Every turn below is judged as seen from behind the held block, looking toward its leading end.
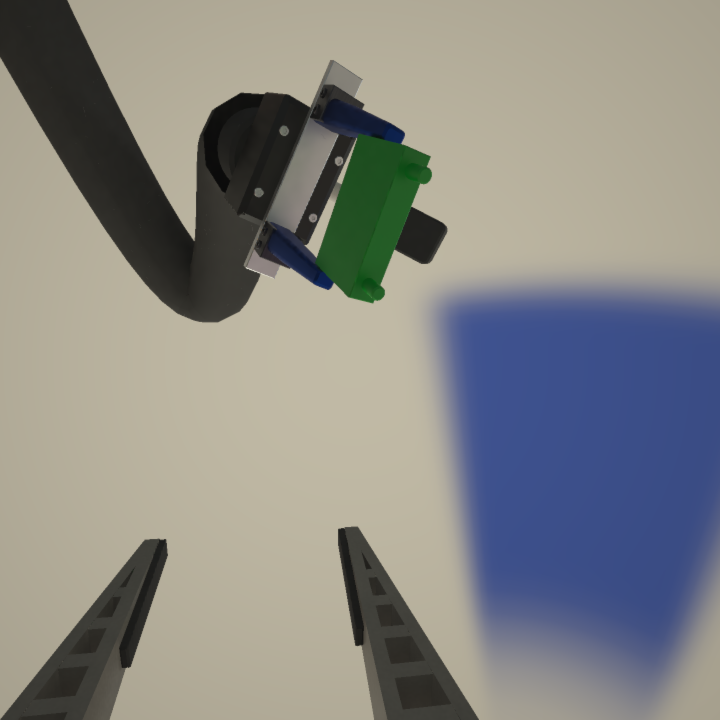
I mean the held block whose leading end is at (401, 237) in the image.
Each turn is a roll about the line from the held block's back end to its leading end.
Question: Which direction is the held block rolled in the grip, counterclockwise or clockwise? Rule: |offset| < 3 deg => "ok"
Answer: Clockwise
